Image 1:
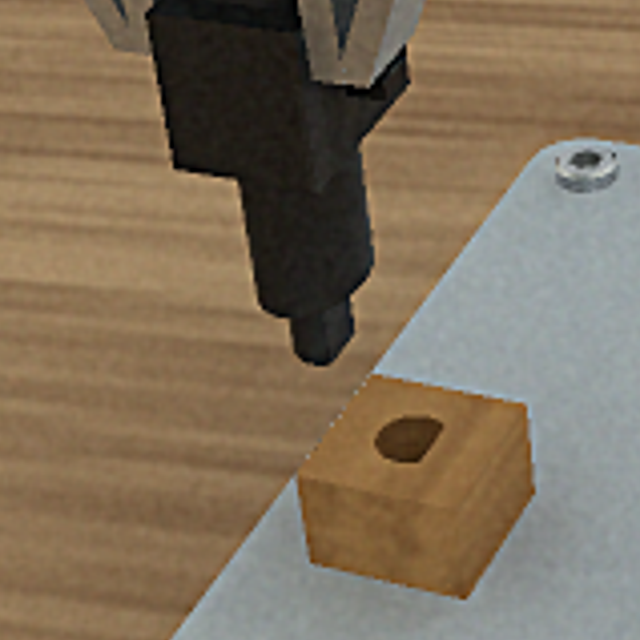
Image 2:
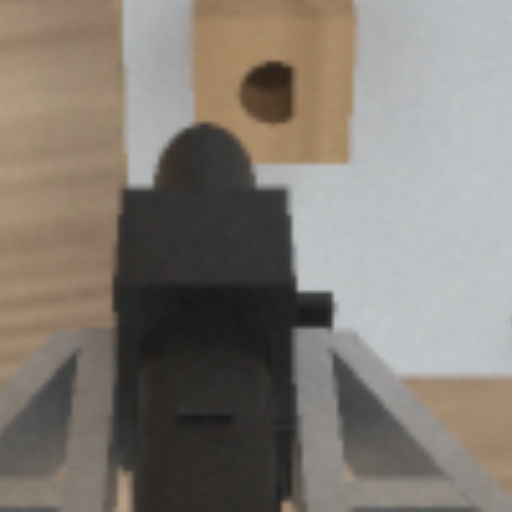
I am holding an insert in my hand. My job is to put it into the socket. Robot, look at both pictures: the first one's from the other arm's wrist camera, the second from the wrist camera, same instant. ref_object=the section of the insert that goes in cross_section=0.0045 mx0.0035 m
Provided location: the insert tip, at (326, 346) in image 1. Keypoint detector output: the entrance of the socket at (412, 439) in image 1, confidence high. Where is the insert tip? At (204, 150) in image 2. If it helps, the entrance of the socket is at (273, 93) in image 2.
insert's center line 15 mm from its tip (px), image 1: (298, 156)
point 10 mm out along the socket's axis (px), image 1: (396, 320)
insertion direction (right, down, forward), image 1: [0.12, 0.78, 0.62]
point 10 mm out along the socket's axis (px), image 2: (278, 157)
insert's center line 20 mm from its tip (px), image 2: (204, 304)
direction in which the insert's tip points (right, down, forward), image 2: [0.00, -0.55, 0.83]
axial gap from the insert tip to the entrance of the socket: 7 mm
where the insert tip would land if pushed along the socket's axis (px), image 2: (204, 104)
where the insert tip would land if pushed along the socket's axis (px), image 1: (339, 432)

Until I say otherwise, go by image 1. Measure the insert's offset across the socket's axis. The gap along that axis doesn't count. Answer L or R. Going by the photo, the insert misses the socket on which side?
L

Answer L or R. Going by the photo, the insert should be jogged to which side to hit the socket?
R

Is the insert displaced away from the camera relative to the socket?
Yes

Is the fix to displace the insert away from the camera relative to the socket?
No
